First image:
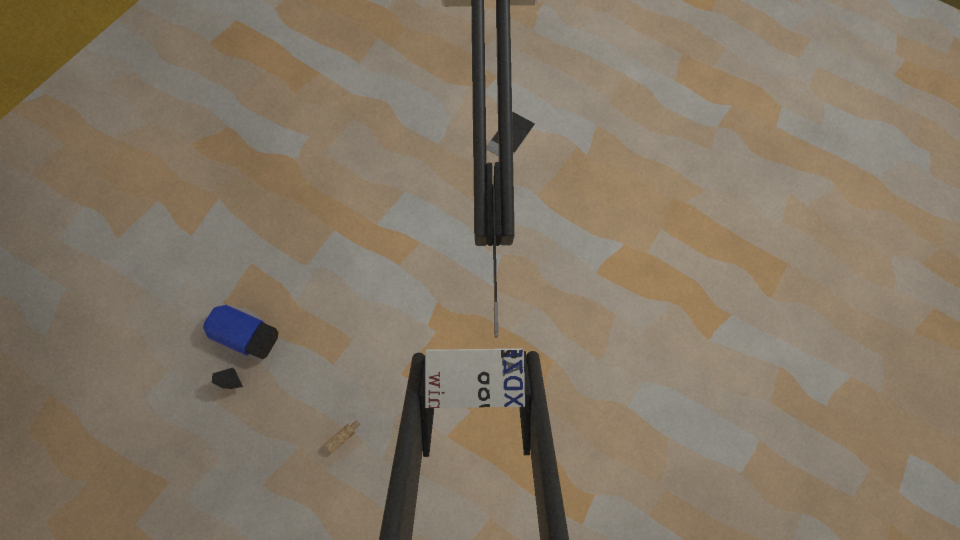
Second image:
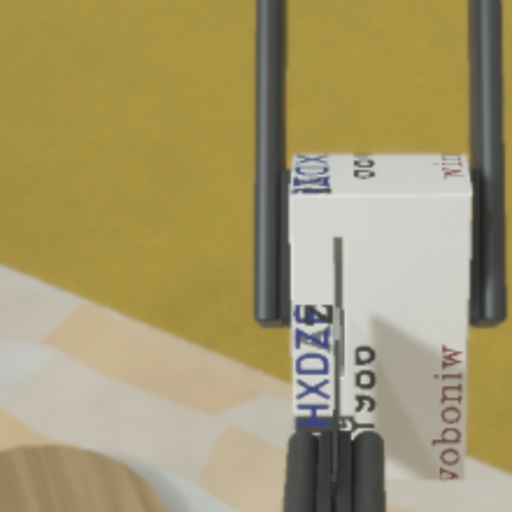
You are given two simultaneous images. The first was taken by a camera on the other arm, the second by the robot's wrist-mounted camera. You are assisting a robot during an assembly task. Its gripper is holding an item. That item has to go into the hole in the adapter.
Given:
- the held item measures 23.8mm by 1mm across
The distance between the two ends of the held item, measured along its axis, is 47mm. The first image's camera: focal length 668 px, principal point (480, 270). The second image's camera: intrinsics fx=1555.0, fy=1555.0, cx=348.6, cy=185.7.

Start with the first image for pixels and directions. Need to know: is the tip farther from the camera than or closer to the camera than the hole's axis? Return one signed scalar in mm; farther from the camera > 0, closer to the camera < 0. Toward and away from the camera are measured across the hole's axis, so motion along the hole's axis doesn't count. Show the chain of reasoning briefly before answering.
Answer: The first image: tip at (496, 336), hole at (496, 350)
The second image: tip at (337, 377), hole at (339, 309)
Let g be the gap along the axis, d the offset away from the first image's camera, and s the offset to the right in the first image
s ≈ 0.1 mm
In the first image it looks 4.6 mm out along the axis: 1.0 g - 0.03 d = 4.6
In the second image it looks 10.5 mm out along the axis: 0.46 g + 0.89 d + 0.01 s = 10.5
Solving: g = 4.9 mm, d = 9.3 mm
Answer: +9.3
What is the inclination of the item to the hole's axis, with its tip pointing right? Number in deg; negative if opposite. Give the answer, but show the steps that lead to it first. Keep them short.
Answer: Tip at (496, 336)
30 mm back along its center line: (494, 244)
If it were straight, that would be at (494, 245)
The difference has a component of 0.3 px left
At about 3.04 px/mm, that's 0.3 / 3.04 = 0.1 mm
Its back end leans asin(0.1 / 30) = 0° that way
Answer: 0
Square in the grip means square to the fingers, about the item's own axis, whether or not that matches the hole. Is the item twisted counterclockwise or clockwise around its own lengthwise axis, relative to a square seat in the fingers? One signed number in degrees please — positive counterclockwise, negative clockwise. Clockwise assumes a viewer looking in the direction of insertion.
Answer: 0
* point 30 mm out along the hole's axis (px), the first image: (494, 254)
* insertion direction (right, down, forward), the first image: [0.01, 0.99, -0.15]
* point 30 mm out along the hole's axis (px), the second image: (337, 411)
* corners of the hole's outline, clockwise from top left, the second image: (334, 238), (343, 238), (344, 378), (335, 378)
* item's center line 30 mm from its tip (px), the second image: (336, 486)
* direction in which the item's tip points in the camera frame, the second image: [0.00, -0.38, 0.92]
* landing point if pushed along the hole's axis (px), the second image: (337, 361)
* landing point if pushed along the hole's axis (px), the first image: (496, 351)
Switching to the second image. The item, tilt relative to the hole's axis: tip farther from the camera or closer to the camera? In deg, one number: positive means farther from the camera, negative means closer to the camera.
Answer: +1
